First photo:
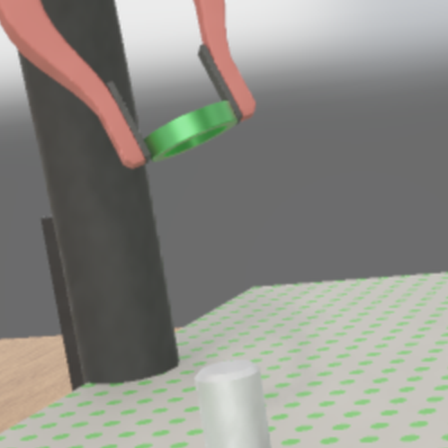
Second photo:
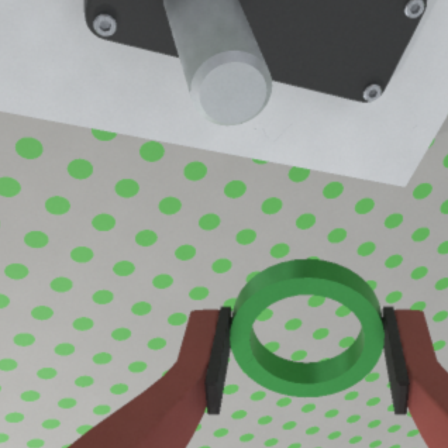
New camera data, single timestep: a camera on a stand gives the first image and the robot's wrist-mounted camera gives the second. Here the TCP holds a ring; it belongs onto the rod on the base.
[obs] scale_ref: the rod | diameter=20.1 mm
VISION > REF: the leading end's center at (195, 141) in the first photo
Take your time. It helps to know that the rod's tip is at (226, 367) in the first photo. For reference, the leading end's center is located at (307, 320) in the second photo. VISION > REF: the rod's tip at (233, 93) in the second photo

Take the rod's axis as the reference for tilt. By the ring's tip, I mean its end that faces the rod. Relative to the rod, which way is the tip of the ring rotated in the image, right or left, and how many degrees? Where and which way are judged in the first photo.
Right, 17 degrees
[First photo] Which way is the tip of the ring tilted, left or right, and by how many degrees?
Right, 17 degrees
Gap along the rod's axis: 69.5 mm
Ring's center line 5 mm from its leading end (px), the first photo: (187, 125)
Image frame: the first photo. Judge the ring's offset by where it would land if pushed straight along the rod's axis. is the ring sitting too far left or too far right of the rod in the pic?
too far right
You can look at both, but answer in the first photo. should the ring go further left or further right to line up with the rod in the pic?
further left
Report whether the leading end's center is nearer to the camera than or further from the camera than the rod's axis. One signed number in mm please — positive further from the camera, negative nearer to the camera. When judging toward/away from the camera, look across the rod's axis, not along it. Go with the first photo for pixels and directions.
-5.0
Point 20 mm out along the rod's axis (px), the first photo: (216, 304)
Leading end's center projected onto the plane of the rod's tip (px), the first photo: (230, 370)
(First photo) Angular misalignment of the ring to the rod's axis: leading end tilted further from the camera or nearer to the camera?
Nearer
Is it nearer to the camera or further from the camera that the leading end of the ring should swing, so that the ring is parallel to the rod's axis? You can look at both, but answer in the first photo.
Further
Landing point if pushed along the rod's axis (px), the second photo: (234, 112)
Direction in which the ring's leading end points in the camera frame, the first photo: [0.43, 0.90, 0.08]
